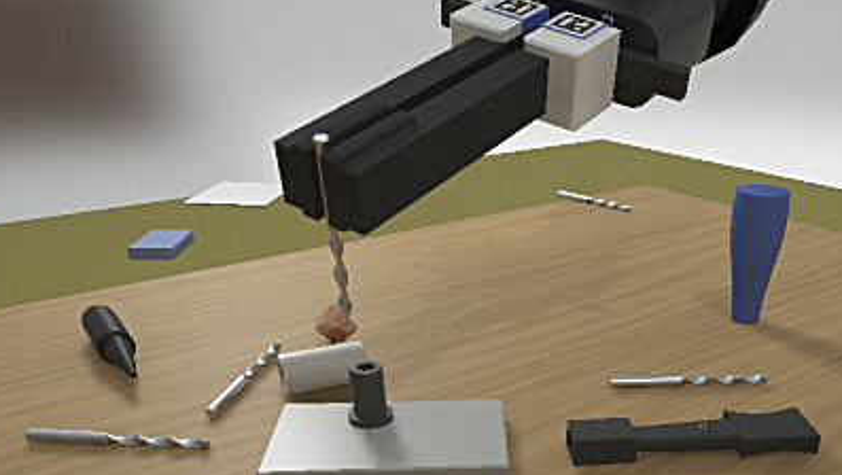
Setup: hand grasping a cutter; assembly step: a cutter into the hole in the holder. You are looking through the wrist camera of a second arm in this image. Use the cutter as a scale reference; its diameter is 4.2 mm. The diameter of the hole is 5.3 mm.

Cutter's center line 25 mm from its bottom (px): (337, 254)
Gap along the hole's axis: 12 mm
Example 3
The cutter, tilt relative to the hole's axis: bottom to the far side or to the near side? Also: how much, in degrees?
17° to the far side
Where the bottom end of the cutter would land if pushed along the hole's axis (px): (351, 360)
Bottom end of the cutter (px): (347, 324)
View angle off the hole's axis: 67°
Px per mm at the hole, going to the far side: 1.3
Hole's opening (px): (365, 366)
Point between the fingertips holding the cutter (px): (318, 190)
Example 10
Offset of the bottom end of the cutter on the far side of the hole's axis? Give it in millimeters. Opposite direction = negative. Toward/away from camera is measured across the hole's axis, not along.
+6
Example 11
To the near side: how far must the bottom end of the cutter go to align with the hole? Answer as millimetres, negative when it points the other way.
+6
